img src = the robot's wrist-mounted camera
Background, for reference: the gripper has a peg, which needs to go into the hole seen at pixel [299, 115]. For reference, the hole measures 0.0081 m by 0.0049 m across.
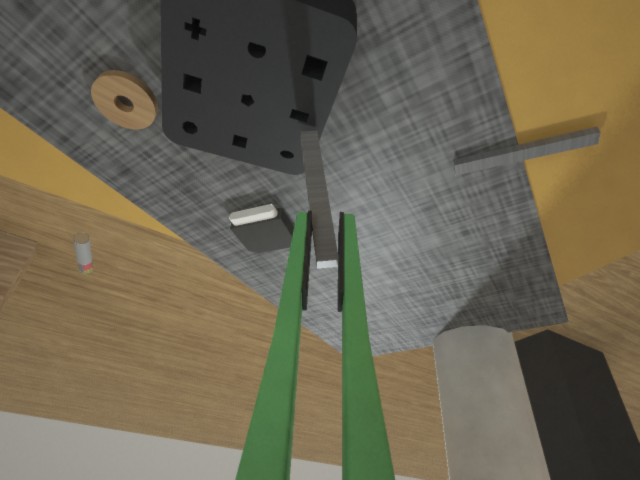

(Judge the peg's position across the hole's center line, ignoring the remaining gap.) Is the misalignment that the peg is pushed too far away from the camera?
Yes
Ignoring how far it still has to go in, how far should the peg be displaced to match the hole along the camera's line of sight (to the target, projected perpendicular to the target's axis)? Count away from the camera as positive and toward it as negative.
-7.1 mm
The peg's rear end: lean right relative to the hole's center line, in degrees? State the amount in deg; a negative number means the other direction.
10
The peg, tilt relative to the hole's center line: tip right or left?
Left
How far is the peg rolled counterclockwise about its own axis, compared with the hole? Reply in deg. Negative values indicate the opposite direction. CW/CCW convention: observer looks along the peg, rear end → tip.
17
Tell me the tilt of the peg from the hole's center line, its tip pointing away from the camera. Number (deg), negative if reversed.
-1
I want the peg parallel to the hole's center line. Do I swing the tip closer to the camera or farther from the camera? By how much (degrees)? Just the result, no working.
Farther, 1 degree
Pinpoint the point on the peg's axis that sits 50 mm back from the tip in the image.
(321, 220)
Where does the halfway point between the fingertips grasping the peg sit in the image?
(325, 222)
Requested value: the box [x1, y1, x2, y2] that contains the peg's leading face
[300, 130, 317, 139]
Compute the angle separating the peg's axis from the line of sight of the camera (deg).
40 degrees
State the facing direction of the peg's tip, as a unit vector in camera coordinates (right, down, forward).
[-0.11, -0.81, 0.57]
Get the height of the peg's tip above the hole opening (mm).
3.6 mm
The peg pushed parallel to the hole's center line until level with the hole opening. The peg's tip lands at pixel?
(309, 130)
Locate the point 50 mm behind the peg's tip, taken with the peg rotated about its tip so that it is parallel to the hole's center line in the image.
(299, 216)
